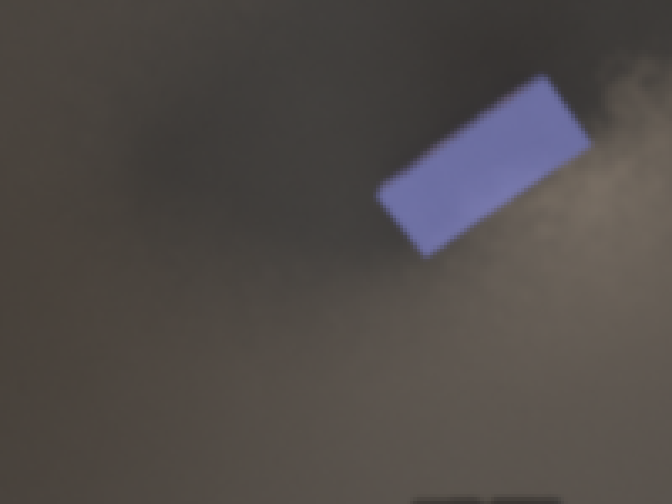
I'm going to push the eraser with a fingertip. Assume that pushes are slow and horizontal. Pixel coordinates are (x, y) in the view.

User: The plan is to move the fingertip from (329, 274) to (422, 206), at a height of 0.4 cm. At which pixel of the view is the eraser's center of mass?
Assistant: (483, 164)

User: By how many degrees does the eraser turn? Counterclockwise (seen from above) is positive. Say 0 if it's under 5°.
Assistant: 0
